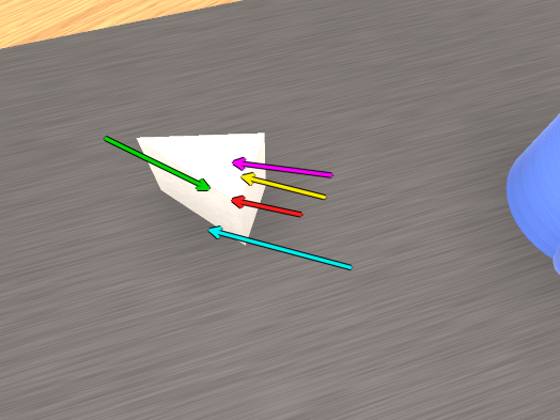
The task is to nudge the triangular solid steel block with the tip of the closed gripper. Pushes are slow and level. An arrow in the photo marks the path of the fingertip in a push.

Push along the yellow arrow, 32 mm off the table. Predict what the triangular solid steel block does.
It slides along with almost no turn.
